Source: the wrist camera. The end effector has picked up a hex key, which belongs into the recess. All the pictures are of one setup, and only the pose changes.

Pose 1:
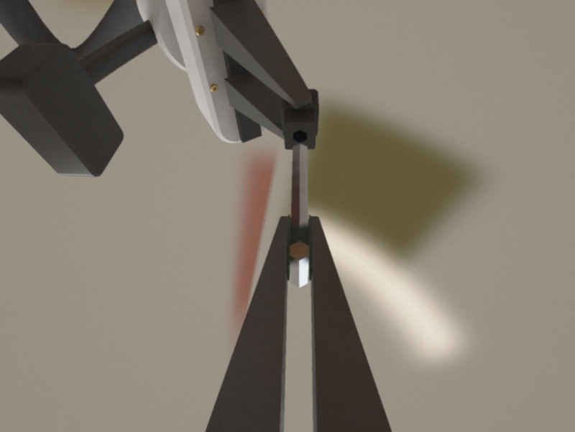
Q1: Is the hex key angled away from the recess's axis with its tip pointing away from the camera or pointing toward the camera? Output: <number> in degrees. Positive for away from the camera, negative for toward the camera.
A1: 0

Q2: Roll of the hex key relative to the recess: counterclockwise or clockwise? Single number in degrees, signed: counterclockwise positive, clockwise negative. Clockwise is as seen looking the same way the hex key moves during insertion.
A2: 0
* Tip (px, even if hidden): (299, 149)
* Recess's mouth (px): (299, 136)
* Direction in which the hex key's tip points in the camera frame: [0.03, -0.81, 0.59]

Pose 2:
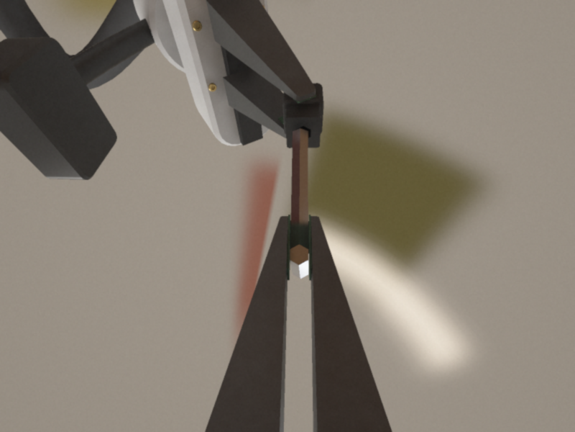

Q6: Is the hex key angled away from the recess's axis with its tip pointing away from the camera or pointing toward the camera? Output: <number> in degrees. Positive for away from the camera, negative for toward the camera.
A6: -14

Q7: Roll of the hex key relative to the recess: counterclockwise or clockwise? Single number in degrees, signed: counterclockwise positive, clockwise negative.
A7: 1
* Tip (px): (300, 133)
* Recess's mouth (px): (303, 133)
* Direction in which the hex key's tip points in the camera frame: [0.02, -0.92, 0.39]

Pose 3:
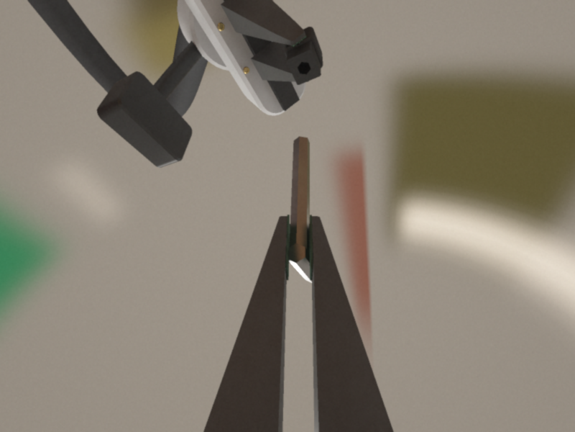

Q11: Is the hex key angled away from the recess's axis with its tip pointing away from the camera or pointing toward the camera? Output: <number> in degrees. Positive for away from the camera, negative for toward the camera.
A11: -6

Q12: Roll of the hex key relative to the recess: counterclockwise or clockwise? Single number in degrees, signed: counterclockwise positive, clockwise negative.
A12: -6
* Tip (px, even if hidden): (301, 141)
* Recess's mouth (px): (304, 68)
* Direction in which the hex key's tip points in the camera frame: [0.04, -0.87, 0.49]

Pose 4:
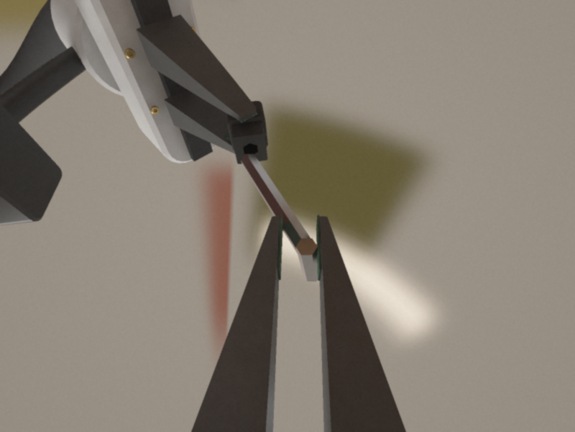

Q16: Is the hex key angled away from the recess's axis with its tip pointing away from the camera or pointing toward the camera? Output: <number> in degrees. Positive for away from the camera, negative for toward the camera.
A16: 2

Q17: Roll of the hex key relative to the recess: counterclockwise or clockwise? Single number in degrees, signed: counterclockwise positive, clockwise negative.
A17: 7
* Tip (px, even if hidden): (247, 159)
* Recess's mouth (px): (250, 149)
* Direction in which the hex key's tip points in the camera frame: [-0.46, -0.69, 0.56]
